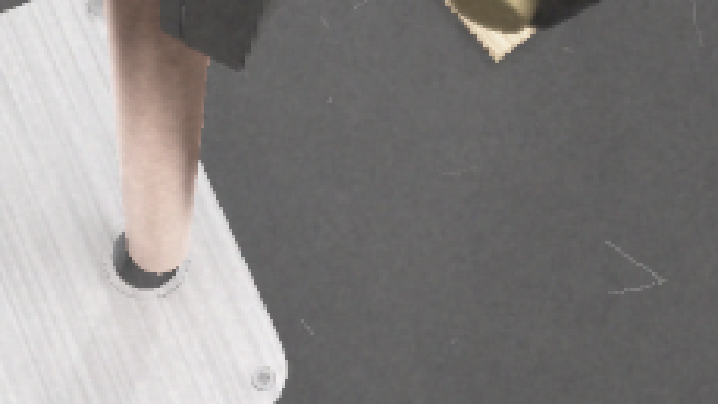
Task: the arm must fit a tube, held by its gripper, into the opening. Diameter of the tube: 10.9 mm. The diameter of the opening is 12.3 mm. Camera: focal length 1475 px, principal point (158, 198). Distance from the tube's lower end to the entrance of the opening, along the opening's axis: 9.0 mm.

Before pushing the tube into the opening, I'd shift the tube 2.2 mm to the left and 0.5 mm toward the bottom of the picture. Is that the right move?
Yes. It's already straight, so go ahead.
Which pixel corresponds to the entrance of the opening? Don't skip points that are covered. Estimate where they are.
(146, 255)
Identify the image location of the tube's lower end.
(158, 242)
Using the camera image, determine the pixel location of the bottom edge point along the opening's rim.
(146, 289)
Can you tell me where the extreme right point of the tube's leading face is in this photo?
(189, 242)
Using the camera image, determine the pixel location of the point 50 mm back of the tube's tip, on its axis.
(158, 166)
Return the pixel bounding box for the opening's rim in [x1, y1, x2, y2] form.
[111, 222, 180, 289]
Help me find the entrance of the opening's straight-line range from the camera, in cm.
26.4 cm
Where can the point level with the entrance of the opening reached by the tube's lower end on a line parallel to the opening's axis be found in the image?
(158, 253)
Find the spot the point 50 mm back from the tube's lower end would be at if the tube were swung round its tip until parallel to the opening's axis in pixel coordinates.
(158, 166)
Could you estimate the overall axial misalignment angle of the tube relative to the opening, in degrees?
0 degrees
